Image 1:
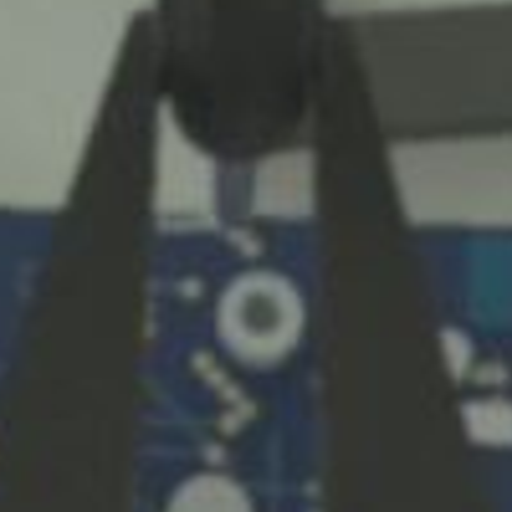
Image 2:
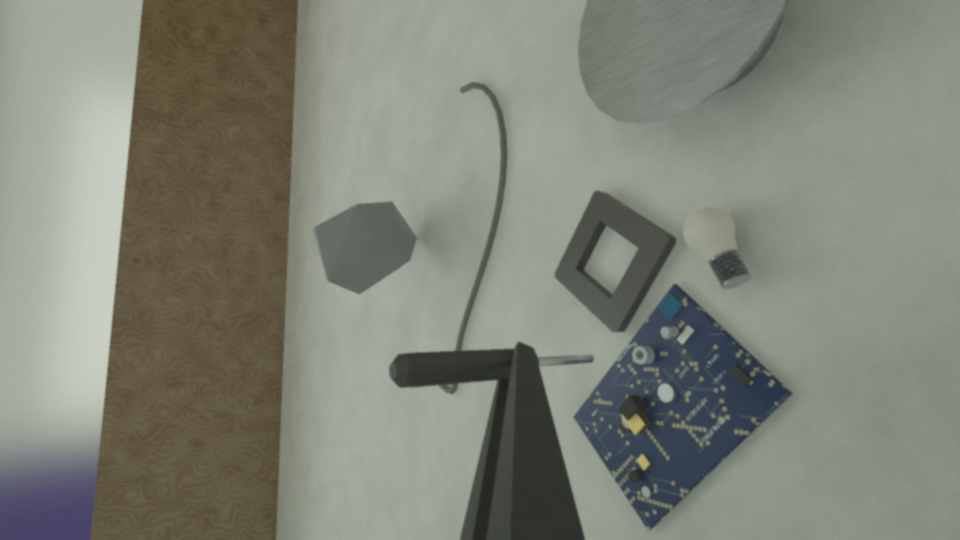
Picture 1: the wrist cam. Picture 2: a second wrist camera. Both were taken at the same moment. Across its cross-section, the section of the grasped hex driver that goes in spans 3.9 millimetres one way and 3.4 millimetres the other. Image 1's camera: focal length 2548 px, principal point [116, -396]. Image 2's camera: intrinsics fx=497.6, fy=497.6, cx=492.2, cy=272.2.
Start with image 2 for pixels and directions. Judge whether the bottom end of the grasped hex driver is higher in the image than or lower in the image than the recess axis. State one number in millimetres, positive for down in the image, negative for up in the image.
1
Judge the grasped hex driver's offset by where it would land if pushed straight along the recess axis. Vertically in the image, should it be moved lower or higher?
Higher
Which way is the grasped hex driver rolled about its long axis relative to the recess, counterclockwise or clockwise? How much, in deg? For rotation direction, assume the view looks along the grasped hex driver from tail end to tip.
Can't tell exactly from this view: probably between 7° counterclockwise and 37° counterclockwise. A closer look or another angle would help.
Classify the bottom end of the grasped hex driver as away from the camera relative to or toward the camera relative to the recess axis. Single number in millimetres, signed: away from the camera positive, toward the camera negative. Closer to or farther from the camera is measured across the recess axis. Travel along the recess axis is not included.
3
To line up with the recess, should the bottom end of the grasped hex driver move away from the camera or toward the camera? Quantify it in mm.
3 mm toward
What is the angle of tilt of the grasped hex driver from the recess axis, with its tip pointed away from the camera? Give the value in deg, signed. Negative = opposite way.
1
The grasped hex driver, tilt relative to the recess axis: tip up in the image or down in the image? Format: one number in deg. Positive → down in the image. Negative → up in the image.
-1
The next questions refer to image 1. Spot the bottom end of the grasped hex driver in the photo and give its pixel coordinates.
[233, 213]
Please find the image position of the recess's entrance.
[260, 313]
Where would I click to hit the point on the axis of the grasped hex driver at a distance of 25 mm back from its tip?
[236, 133]
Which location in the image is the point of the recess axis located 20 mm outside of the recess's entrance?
[264, 260]
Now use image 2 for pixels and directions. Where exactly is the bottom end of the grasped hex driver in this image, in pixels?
[591, 358]
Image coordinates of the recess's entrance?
[639, 355]
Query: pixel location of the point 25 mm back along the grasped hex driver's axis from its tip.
[549, 361]
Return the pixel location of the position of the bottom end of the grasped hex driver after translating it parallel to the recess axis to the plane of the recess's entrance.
[633, 356]
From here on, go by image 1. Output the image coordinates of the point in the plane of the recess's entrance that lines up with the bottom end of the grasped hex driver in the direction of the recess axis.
[231, 294]
